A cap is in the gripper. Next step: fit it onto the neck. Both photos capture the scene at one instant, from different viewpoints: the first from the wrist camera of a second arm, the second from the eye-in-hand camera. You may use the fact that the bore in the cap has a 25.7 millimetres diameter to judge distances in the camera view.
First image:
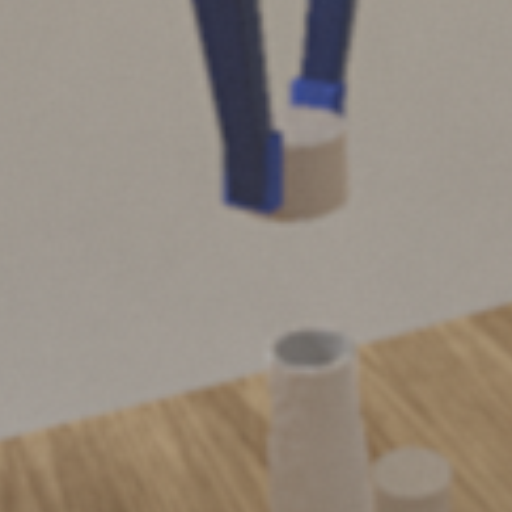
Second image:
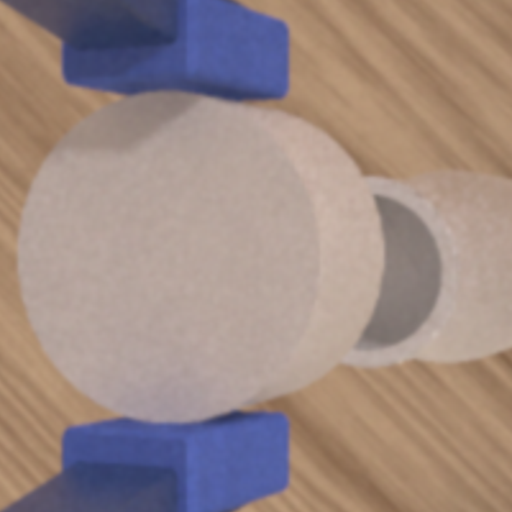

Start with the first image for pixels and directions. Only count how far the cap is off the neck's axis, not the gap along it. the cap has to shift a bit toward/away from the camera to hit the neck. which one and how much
away, 2.0 mm
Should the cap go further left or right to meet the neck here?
right
